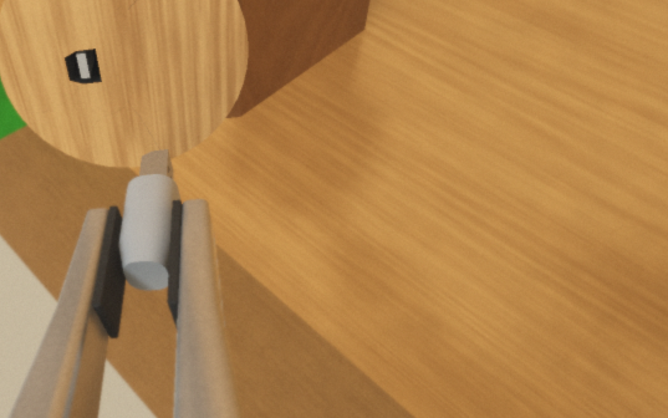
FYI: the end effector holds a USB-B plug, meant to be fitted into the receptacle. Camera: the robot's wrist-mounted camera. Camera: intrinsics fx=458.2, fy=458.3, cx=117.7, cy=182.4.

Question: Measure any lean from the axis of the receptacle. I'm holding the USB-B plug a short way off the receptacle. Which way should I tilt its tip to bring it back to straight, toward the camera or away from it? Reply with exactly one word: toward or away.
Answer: away
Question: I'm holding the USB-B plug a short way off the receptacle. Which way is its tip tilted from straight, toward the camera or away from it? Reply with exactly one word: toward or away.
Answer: toward
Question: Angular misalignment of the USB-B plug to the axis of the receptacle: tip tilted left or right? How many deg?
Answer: right, 3 degrees
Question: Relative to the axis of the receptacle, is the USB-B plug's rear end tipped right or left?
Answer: left
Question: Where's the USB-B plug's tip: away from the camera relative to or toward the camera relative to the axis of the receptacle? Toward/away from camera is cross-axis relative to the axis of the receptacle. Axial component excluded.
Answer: away
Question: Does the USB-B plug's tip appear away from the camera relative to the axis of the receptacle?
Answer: yes
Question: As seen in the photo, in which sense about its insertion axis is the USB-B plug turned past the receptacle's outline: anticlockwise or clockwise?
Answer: anticlockwise
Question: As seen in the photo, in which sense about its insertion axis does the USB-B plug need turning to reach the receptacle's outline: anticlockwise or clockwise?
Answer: clockwise
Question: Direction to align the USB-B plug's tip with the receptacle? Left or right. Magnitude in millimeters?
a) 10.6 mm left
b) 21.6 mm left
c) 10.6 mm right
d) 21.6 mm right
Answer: b
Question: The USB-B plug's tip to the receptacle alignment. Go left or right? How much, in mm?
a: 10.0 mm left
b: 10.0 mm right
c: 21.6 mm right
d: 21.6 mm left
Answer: d
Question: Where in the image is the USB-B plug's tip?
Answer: [157, 161]
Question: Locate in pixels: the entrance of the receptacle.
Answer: [82, 67]
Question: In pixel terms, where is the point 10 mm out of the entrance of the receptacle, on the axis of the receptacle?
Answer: [77, 86]
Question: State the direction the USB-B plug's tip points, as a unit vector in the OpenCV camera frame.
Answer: [0.12, -0.69, 0.71]
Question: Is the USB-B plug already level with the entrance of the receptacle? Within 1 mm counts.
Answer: no
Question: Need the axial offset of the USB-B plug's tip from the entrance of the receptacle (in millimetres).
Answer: 4.7 mm
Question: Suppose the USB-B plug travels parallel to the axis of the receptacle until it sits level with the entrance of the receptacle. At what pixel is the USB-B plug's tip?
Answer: [157, 151]
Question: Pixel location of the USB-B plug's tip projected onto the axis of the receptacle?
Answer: [80, 76]
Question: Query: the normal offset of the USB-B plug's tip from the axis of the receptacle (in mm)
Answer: 30.8 mm
